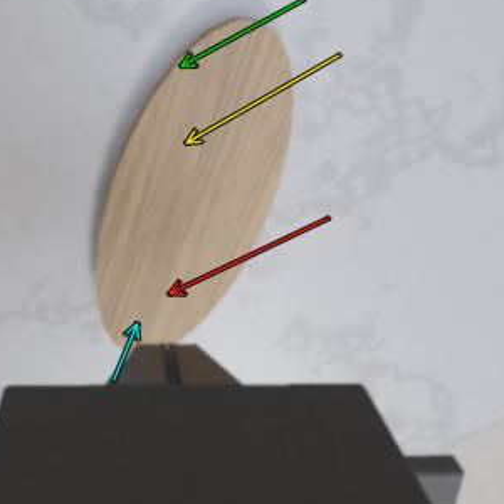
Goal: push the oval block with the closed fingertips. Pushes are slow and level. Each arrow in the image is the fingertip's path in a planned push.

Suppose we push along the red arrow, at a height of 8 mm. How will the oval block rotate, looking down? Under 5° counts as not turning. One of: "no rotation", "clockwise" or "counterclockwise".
clockwise
